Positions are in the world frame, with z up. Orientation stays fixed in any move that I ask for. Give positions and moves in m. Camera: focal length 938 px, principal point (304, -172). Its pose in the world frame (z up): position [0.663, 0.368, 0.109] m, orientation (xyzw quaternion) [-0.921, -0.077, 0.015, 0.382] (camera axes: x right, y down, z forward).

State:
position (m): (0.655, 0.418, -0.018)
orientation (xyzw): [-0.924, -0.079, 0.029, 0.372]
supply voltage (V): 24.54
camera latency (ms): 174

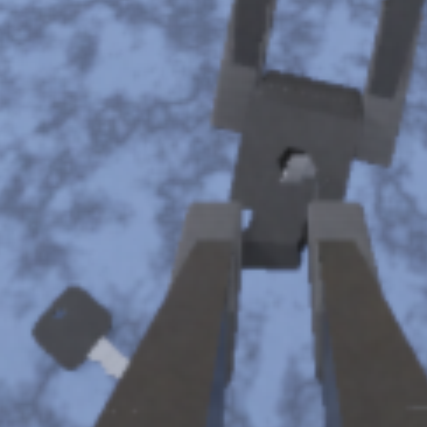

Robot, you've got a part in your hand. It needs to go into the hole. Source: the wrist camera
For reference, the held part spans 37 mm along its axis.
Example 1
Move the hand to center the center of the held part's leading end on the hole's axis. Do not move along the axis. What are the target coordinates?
(0.654, 0.418, -0.018)
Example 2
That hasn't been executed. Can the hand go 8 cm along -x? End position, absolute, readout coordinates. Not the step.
(0.575, 0.418, -0.018)
